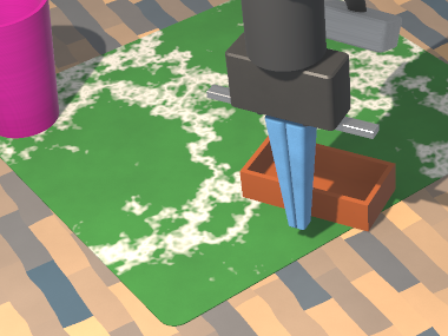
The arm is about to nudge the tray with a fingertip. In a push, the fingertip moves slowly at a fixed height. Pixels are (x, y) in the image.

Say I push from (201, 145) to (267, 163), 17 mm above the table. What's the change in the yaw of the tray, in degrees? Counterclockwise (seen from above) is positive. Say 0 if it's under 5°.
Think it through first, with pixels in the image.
In the image, it goes mostly right.
The center of mass is at (318, 183). Projected to the push's height, it's at (318, 176).
The push's line passes through the center of mass.
Pushing right, through the center of mass, slides it with almost no turn.
Answer: 0
